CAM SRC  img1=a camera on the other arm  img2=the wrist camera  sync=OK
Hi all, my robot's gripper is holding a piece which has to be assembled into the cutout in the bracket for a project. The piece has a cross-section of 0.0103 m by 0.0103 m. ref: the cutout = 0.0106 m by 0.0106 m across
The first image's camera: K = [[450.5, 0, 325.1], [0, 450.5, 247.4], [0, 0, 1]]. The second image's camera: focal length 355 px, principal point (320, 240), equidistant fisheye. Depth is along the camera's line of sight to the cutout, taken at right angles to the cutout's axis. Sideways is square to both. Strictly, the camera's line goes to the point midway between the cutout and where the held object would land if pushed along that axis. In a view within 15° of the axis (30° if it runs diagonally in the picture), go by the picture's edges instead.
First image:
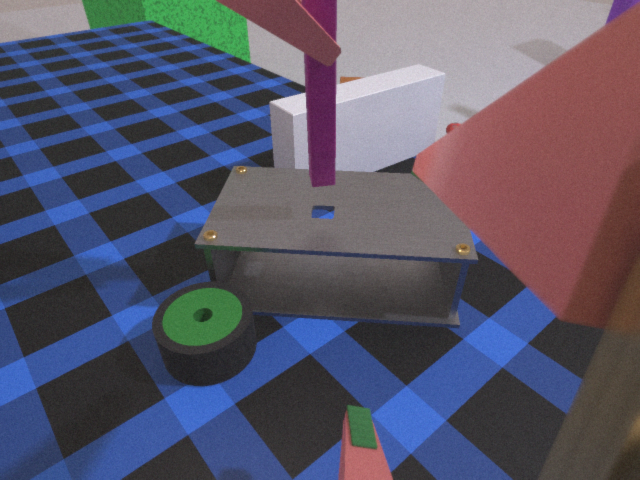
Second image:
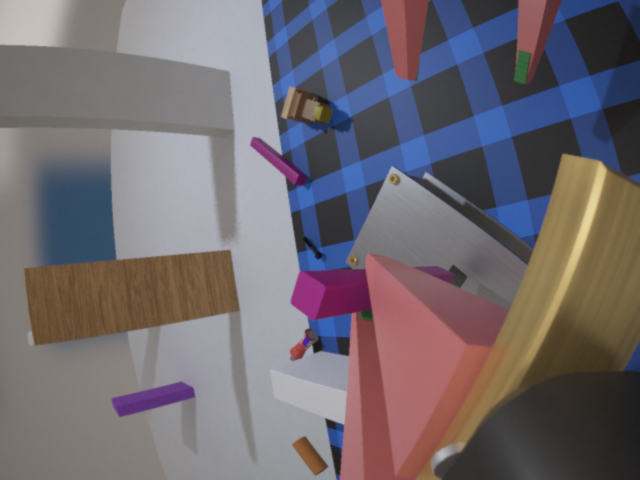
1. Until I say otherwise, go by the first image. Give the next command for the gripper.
Tilt the piece's back end 8° further from the camera, pivoting on its tip. Roll it 14° clockwise, as seen from its back end. Shift the piece 3 mm further from the camera. Then push it straight in.
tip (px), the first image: (322, 178)
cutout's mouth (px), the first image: (322, 211)
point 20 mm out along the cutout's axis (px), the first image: (322, 174)
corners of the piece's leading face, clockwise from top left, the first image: (308, 173), (331, 170), (335, 184), (312, 187)
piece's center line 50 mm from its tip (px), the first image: (320, 66)
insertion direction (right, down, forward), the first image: [0.00, 0.78, 0.62]
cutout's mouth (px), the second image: (455, 278)
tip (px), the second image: (441, 279)
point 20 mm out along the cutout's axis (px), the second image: (437, 284)
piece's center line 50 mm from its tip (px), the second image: (385, 286)
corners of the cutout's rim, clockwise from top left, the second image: (452, 263), (468, 276), (457, 292), (442, 279)
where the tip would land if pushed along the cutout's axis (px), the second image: (458, 273)
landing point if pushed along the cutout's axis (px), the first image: (322, 215)

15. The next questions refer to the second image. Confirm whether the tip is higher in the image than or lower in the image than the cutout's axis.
higher

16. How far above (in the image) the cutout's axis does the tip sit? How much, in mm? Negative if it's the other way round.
2
